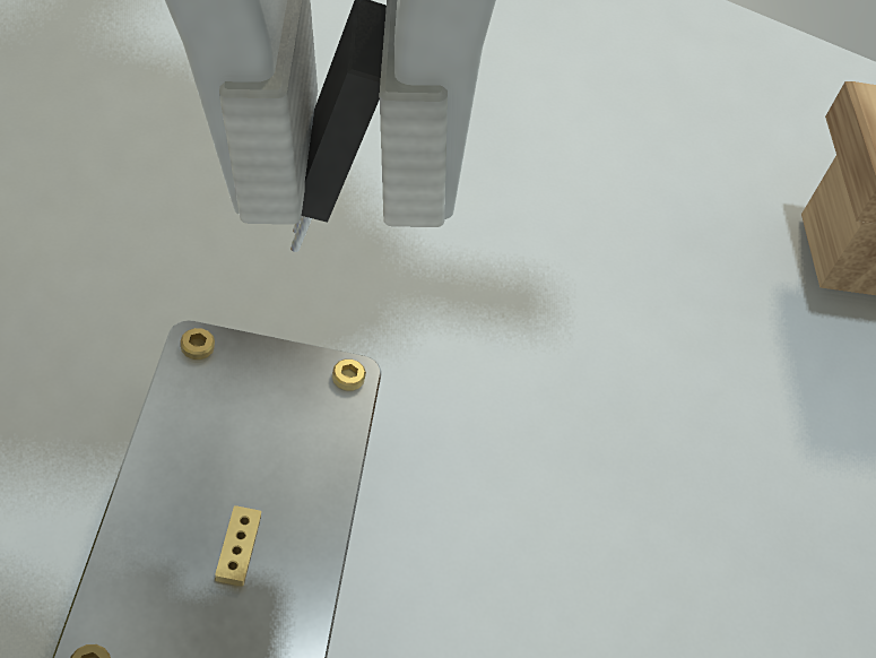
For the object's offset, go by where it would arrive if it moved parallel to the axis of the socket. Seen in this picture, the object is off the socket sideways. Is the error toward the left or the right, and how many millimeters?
Toward the right, 3 mm
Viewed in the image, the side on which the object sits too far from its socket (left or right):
Right
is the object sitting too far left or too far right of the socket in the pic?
too far right
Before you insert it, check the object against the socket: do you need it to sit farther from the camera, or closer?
Closer
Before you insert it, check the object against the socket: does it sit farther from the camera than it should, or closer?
Farther
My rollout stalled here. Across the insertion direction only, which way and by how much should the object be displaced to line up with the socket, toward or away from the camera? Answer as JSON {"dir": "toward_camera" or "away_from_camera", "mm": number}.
{"dir": "toward_camera", "mm": 2}
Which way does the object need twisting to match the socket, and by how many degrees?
Clockwise, 6°
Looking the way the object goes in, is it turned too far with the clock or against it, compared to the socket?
Against it
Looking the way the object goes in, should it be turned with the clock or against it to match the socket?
With it
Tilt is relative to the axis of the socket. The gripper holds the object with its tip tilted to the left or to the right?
The tip is tilted to the left.
